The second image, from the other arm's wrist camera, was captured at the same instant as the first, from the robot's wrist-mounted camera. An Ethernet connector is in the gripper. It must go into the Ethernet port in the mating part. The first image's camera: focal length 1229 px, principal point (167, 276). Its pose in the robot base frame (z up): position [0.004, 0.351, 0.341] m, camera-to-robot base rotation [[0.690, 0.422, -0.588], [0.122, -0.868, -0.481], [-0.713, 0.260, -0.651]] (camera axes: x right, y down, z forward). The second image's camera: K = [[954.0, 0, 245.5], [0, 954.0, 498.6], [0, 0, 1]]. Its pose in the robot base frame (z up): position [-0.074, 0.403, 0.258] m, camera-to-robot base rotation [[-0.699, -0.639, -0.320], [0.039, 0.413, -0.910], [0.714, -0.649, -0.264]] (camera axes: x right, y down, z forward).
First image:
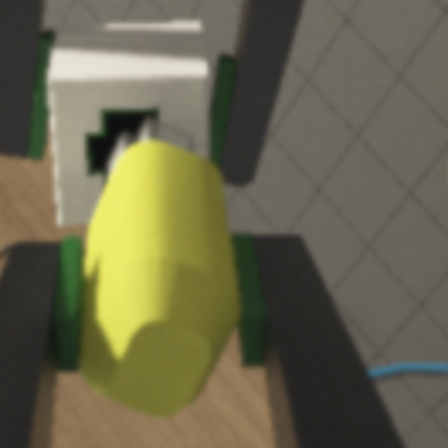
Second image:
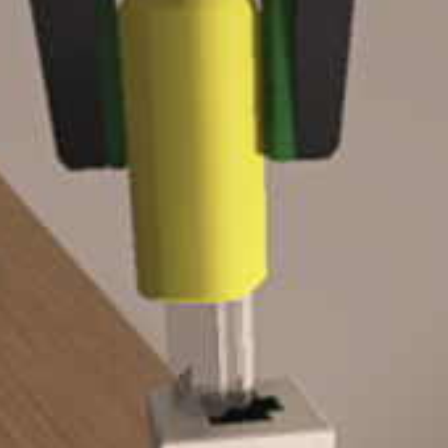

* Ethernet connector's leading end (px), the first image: (154, 161)
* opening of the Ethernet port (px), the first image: (130, 153)
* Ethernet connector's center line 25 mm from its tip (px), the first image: (156, 246)
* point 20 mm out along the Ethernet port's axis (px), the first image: (129, 218)
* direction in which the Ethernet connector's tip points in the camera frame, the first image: [-0.02, -0.49, 0.87]
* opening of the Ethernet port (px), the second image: (233, 407)
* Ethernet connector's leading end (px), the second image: (208, 402)
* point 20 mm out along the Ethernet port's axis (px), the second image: (228, 251)
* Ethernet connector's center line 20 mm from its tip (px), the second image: (201, 246)
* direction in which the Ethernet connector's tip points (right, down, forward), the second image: [0.03, 0.91, 0.41]
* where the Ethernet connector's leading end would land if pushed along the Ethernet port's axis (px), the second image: (208, 406)
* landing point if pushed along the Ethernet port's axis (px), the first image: (154, 159)
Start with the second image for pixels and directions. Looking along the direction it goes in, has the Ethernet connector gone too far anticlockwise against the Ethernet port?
No
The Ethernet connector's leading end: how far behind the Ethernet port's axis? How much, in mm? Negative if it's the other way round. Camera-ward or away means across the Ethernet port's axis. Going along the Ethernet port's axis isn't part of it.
+0.6
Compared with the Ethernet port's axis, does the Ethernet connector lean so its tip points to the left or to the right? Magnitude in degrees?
0°
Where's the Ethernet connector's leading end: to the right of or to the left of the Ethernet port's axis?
left
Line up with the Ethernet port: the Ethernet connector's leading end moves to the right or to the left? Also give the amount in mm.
3.3 mm right
